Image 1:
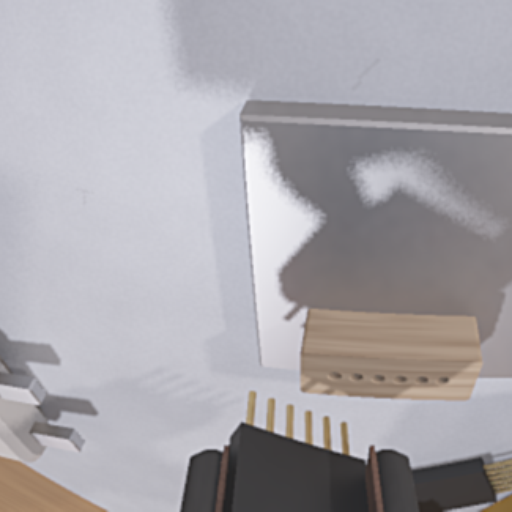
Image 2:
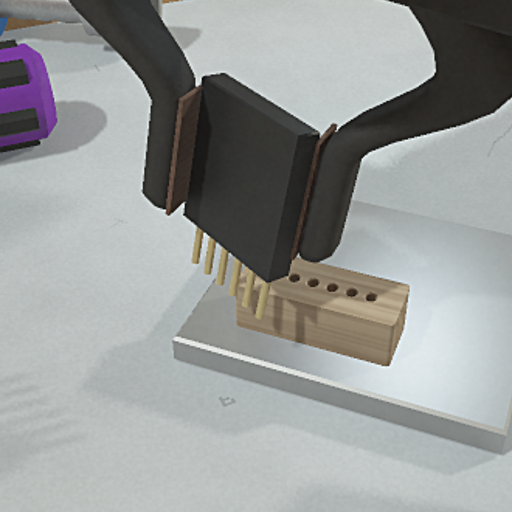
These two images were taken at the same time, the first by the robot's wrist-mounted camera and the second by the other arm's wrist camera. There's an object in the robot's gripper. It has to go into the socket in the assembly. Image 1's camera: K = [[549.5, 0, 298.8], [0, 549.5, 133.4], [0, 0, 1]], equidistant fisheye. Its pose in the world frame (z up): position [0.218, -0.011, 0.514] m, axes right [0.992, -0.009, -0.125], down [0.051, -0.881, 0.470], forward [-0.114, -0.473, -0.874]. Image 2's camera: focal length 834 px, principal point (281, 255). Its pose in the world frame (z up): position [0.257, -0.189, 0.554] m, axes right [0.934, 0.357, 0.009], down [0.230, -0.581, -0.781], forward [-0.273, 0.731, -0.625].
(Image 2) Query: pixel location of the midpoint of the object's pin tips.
(226, 288)
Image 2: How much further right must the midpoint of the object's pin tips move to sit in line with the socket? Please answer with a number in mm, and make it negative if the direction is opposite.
16
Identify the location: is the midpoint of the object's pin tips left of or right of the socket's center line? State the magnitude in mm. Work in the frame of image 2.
Left, 16 mm
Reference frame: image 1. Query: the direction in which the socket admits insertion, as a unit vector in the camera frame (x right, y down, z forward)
[0.12, -0.47, 0.87]
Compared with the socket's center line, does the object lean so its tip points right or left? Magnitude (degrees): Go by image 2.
Left, 10°
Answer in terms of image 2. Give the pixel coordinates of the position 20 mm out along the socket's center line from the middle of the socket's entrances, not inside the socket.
(327, 189)
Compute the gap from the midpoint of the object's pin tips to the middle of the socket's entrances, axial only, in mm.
2 mm
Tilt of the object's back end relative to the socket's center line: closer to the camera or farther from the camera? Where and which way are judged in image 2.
Farther
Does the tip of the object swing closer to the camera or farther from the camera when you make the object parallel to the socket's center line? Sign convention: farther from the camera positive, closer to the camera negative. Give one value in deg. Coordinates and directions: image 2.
5
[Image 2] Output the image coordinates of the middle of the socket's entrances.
(322, 284)
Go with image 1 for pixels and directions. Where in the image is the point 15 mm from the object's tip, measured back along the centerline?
(299, 479)
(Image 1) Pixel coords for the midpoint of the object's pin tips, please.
(299, 409)
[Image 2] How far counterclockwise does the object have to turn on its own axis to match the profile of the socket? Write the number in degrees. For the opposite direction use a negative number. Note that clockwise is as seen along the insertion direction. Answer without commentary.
28
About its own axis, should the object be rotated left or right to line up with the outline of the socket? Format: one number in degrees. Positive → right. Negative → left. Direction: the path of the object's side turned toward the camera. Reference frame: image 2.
28
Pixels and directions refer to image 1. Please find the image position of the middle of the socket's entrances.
(389, 379)
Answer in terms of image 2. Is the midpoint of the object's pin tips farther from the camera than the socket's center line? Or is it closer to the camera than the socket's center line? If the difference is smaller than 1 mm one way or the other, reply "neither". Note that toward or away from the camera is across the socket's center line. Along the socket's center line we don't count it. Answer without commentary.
Closer
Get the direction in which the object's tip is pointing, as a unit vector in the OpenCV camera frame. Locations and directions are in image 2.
[-0.18, 0.82, 0.54]
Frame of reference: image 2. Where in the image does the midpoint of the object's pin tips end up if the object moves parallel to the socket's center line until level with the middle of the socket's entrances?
(226, 295)
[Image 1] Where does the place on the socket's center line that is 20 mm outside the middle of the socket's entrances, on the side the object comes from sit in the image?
(385, 490)
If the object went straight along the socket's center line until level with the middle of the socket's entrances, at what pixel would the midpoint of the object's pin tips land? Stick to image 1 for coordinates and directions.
(300, 402)
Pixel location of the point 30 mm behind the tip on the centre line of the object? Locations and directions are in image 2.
(254, 127)
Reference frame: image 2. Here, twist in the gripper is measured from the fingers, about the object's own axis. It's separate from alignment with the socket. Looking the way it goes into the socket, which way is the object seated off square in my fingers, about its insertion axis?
Clockwise
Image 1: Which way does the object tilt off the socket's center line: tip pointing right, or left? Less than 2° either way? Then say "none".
Left
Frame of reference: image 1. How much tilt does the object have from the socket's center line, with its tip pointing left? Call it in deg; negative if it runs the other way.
7
